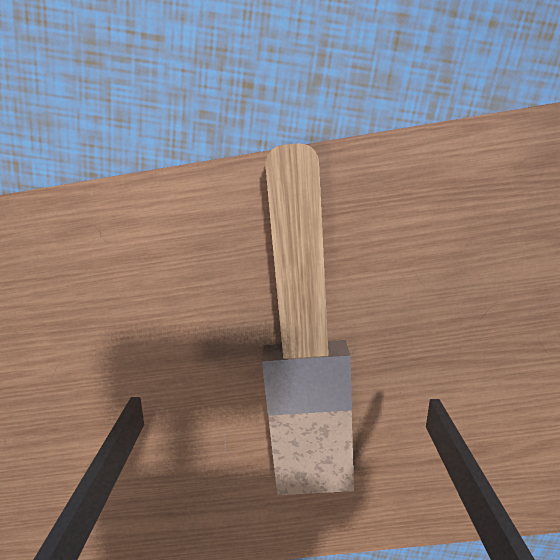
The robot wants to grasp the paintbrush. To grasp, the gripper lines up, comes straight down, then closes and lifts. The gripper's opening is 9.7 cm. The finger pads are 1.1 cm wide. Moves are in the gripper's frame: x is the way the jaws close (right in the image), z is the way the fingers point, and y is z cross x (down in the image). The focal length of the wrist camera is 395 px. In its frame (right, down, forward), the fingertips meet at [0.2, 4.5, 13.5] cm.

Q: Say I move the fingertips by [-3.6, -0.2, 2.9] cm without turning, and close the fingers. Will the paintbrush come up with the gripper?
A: No.
